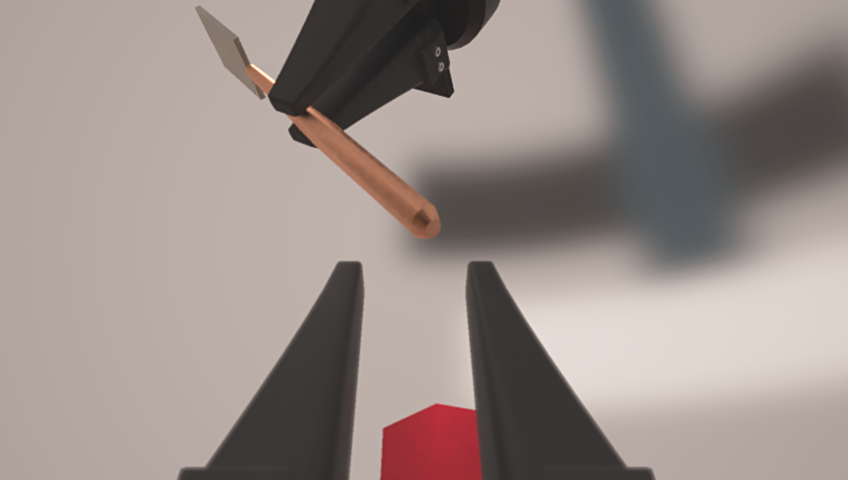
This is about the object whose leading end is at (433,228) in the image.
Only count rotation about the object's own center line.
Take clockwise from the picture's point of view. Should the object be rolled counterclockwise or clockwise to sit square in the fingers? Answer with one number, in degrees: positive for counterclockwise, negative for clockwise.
6
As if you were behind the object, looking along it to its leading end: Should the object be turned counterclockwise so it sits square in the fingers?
no
